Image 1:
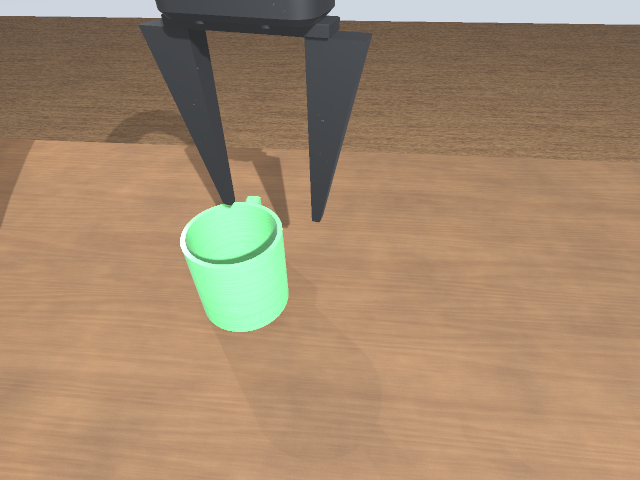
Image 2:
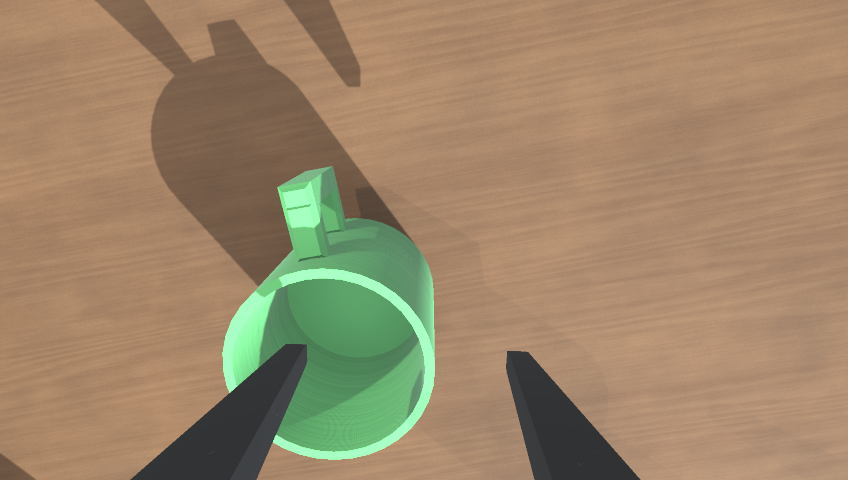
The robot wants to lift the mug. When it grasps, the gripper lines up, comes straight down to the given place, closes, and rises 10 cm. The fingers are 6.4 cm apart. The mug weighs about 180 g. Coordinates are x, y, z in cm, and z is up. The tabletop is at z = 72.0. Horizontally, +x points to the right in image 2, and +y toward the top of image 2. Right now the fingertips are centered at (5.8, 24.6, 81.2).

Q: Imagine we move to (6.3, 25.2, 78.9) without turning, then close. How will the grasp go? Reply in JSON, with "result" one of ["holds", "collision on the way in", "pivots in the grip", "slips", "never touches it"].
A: {"result": "holds"}

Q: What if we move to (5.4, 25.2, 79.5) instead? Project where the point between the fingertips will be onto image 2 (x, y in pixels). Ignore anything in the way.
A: (397, 316)

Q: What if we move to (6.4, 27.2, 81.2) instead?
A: (425, 280)

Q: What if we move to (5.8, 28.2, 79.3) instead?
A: (408, 233)

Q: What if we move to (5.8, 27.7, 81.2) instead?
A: (405, 263)

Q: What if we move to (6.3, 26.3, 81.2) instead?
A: (420, 305)

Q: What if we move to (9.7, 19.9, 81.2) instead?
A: (521, 479)

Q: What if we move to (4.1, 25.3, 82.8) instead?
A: (343, 359)
